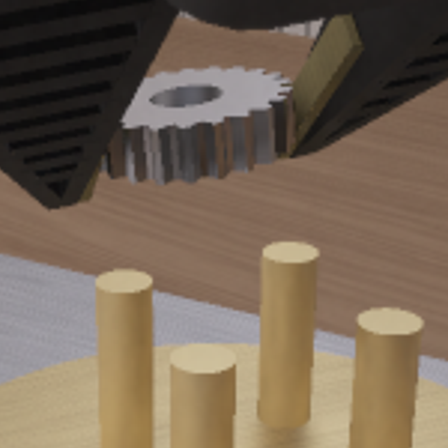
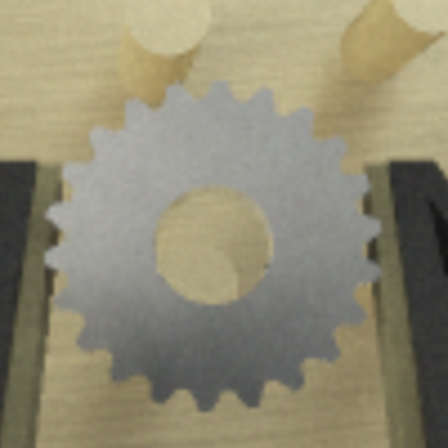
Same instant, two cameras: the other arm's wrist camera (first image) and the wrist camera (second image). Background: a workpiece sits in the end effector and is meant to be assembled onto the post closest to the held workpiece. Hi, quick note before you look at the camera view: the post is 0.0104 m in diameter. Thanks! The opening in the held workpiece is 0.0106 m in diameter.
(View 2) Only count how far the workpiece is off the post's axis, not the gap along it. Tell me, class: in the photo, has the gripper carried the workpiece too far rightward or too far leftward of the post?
It has carried it too far leftward.
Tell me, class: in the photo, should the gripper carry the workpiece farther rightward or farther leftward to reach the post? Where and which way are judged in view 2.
It should carry it farther rightward.
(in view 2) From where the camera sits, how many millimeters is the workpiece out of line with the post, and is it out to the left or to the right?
1.1 mm, to the left
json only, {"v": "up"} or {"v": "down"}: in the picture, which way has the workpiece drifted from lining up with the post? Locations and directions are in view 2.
{"v": "up"}
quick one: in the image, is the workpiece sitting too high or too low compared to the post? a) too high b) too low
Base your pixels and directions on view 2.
a
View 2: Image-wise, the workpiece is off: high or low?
High
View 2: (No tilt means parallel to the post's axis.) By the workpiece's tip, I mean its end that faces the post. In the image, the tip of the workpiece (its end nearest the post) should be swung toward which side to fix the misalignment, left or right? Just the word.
left
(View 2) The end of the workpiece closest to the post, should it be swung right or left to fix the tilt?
It should be swung left.
